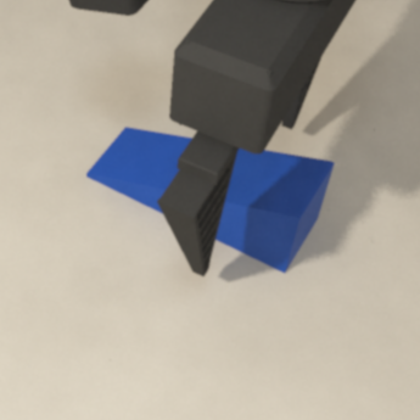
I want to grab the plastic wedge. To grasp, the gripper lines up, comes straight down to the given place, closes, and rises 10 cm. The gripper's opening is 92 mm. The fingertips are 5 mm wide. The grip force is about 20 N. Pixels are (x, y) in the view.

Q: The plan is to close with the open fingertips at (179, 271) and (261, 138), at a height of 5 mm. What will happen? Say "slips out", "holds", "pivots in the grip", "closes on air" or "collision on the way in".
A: holds
